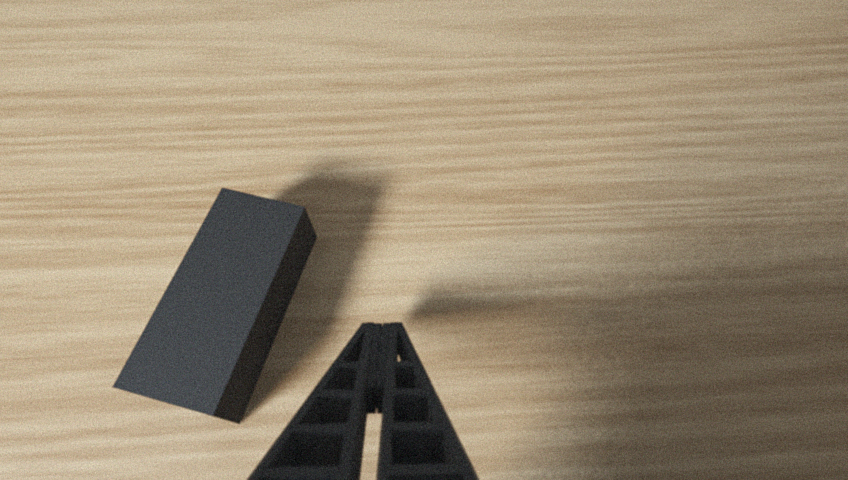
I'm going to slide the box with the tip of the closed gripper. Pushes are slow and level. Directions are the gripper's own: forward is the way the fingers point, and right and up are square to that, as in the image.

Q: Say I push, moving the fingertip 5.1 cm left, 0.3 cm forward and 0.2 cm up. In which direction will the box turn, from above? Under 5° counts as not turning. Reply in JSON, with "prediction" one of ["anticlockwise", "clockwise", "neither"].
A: {"prediction": "clockwise"}
